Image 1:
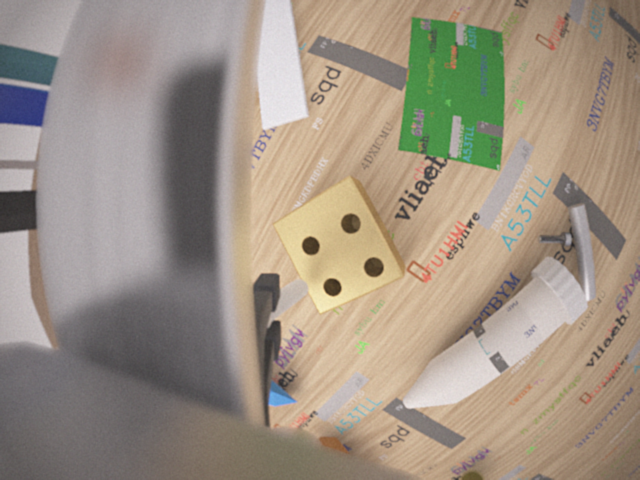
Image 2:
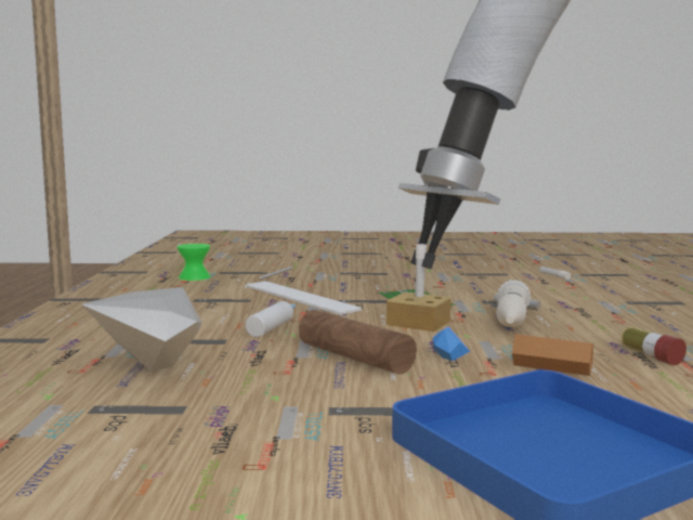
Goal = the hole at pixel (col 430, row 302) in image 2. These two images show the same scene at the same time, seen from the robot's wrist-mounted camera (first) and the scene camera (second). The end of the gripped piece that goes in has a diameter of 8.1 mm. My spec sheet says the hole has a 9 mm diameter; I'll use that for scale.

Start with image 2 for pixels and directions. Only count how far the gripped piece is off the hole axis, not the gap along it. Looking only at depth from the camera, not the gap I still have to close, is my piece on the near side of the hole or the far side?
It's on the near side.
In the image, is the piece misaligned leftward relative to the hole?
Yes
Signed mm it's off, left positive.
10.3 mm
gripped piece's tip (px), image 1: [300, 287]
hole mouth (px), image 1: [332, 287]
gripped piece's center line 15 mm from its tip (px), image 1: [286, 297]
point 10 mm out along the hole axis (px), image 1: [325, 293]
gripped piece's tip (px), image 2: [419, 296]
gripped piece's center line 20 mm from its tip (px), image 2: [420, 275]
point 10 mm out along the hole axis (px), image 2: [430, 291]
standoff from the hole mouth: 7.2 mm
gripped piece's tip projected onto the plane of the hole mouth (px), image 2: [419, 303]
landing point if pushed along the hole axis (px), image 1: [306, 283]
